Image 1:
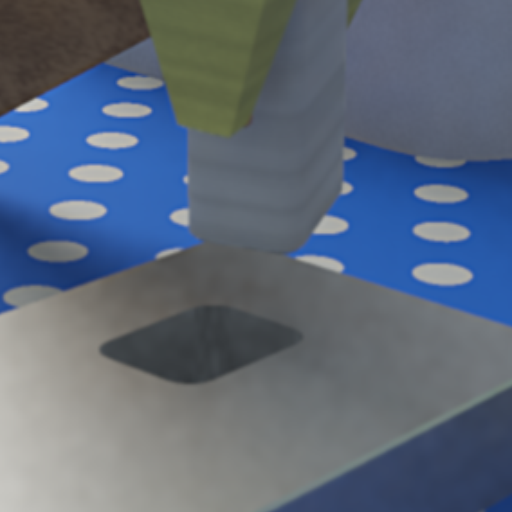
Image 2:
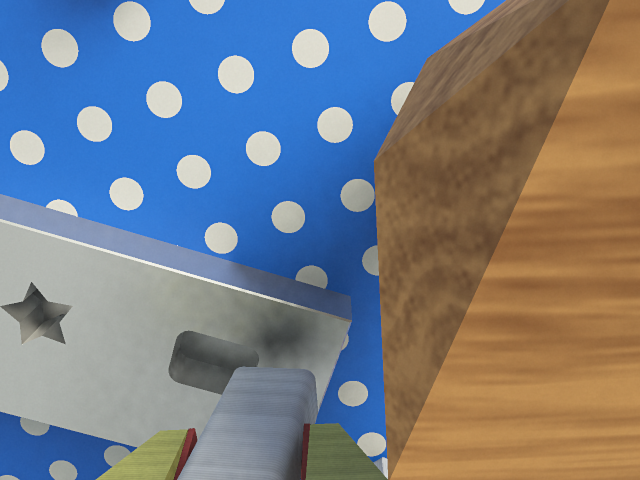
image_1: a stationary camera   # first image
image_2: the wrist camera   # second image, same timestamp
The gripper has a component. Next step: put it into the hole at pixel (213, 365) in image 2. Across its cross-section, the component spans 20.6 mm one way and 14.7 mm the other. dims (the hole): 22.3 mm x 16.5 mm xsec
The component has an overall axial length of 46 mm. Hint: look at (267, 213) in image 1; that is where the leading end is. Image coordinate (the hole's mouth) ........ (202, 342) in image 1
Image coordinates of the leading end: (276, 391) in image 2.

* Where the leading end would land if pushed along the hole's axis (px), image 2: (280, 367)
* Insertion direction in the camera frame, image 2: [0.02, -0.34, 0.94]
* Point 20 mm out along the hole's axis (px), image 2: (197, 411)
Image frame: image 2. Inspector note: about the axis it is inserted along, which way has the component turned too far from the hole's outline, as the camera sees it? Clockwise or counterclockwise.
counterclockwise
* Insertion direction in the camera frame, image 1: [-0.05, 0.95, 0.32]
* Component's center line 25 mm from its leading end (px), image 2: (248, 463)
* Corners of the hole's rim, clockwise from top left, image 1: (85, 349), (212, 300), (315, 335), (191, 389)
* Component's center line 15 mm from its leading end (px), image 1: (267, 103)
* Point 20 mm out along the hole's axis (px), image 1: (207, 181)
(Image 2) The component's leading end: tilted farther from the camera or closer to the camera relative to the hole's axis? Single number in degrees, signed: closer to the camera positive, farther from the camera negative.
4
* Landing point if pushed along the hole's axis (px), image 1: (263, 295)
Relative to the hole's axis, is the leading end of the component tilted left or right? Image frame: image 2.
Right
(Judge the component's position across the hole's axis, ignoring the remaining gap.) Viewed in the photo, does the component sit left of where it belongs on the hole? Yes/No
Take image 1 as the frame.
No
